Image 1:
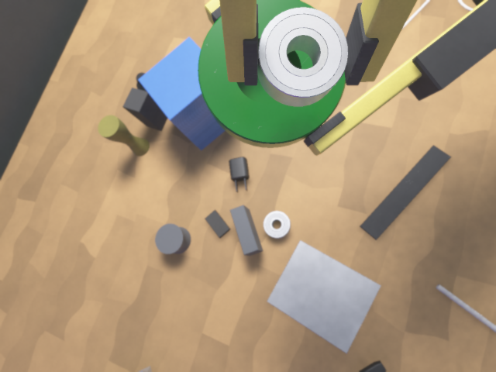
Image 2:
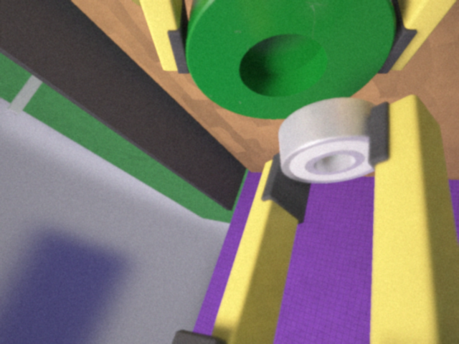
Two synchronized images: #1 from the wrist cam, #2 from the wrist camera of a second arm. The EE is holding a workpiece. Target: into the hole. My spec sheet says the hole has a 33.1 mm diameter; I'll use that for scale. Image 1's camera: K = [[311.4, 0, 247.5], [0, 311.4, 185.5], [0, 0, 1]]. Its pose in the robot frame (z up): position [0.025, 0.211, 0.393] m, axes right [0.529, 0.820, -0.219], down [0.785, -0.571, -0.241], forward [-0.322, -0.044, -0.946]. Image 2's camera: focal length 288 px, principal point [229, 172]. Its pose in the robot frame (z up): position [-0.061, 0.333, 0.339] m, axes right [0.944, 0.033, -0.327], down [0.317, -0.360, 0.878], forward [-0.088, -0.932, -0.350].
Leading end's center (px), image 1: [297, 65]
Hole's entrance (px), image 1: [267, 70]
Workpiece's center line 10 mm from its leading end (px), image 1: [302, 55]
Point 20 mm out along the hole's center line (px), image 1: [270, 52]
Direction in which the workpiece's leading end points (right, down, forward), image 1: [-0.02, 0.01, 1.00]
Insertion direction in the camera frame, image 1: [0.02, 0.00, 1.00]
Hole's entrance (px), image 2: [282, 69]
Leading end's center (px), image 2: [328, 129]
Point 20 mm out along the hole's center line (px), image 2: [285, 113]
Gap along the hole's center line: 28.2 mm
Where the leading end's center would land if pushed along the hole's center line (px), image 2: [319, 64]
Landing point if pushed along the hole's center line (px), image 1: [289, 88]

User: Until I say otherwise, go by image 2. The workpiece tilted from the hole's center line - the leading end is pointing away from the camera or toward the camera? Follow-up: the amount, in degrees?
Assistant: Away, 1 deg

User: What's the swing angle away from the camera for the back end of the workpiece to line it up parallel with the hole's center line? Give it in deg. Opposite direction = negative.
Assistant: 1

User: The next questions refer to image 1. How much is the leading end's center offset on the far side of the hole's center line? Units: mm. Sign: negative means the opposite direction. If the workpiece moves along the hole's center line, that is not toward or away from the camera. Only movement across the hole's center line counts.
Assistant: -6.2

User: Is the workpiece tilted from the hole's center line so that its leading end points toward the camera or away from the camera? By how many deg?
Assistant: Toward, 1 deg

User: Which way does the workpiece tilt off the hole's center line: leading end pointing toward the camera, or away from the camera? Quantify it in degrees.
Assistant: Toward, 1 deg

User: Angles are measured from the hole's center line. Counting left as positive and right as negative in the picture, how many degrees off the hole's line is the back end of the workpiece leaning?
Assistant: -2°
